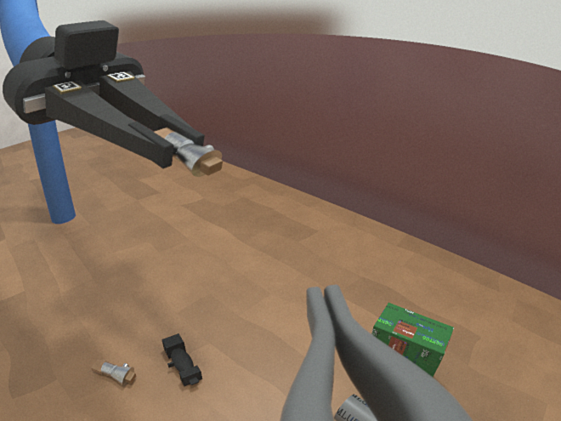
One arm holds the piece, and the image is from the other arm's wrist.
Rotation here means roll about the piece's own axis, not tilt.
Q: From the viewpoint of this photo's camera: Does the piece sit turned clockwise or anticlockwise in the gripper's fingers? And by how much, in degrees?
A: 0 degrees
